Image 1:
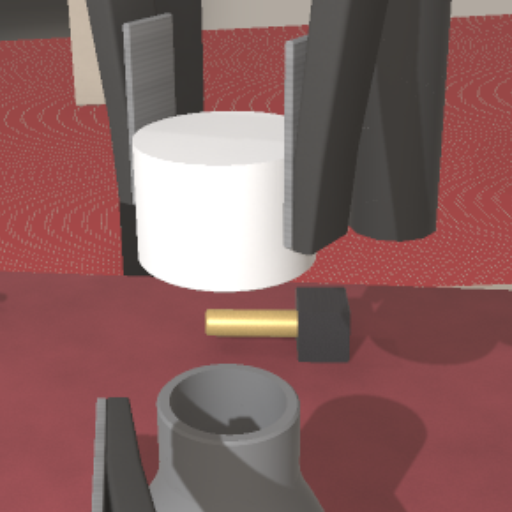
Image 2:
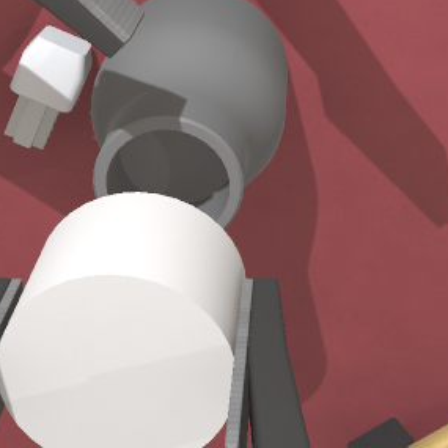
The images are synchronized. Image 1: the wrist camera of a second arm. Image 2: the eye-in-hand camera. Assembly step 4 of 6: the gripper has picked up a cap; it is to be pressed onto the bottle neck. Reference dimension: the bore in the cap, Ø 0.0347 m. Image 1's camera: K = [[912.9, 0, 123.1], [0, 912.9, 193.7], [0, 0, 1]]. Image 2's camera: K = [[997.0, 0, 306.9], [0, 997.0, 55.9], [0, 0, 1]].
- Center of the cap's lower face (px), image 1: [226, 252]
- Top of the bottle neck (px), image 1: [227, 399]
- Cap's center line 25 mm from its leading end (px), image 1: [224, 143]
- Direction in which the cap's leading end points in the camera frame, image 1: [0.05, 0.94, 0.35]
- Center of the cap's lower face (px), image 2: [142, 283]
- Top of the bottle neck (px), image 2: [167, 185]
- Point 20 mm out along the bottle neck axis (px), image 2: [155, 232]
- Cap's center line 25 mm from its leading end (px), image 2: [118, 370]
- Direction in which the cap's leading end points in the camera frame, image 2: [0.00, -0.35, 0.94]
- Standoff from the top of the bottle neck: 0.0373 m
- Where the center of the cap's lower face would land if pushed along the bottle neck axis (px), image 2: [168, 188]
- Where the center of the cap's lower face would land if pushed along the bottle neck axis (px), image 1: [228, 398]
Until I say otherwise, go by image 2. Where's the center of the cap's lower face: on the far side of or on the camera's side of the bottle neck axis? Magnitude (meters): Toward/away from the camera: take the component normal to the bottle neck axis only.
Far side, 0.0005 m
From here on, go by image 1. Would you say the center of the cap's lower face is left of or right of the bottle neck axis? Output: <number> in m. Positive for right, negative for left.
+0.0002
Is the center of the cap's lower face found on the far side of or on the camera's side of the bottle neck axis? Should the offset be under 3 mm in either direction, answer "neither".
neither
